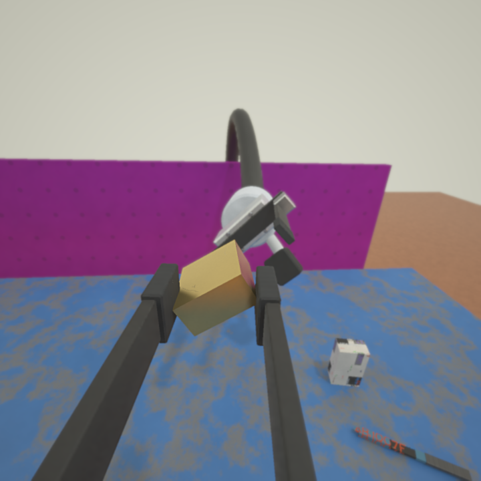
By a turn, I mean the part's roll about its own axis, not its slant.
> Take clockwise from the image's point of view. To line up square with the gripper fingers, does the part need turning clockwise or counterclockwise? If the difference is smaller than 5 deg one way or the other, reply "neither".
clockwise
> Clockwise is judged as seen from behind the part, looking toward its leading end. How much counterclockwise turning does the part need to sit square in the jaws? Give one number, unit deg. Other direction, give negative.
-30
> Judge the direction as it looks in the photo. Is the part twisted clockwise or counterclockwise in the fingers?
counterclockwise
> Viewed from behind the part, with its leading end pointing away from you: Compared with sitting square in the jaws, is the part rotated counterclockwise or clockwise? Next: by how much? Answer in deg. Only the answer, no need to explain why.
counterclockwise, 30 deg
